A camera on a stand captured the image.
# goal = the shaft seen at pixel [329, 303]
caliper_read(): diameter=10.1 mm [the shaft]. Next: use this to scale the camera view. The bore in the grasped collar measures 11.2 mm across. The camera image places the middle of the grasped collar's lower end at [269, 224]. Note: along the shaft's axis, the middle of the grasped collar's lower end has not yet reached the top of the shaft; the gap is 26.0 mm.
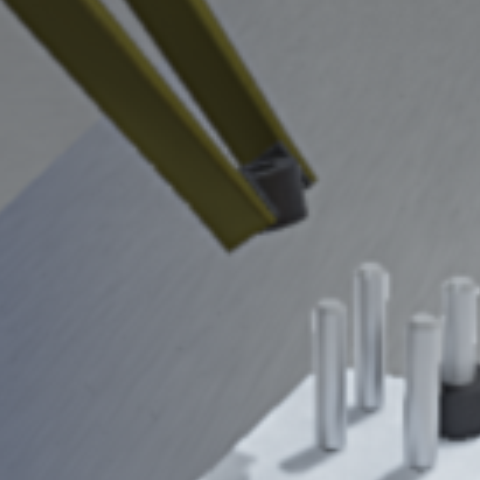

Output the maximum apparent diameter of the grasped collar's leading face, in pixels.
81
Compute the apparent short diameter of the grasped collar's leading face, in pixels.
16
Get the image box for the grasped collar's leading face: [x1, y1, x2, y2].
[230, 212, 309, 236]
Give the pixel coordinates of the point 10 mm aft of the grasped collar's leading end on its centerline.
[261, 190]
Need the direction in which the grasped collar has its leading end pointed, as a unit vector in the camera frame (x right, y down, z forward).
[0.25, 0.92, 0.30]
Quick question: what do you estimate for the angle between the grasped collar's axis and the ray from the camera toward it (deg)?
79
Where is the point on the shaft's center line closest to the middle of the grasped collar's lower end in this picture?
[328, 220]
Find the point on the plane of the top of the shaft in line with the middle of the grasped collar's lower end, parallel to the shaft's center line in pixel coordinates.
[271, 307]
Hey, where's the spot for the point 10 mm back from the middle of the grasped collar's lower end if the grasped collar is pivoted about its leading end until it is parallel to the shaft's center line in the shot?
[268, 191]
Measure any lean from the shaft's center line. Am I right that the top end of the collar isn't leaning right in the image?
Yes
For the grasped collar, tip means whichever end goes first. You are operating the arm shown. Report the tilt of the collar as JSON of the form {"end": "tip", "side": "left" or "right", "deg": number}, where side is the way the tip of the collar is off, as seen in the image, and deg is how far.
{"end": "tip", "side": "right", "deg": 11}
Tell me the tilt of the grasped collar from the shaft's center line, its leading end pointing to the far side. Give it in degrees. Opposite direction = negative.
-10
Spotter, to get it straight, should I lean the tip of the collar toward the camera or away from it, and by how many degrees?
Away from the camera, 10°
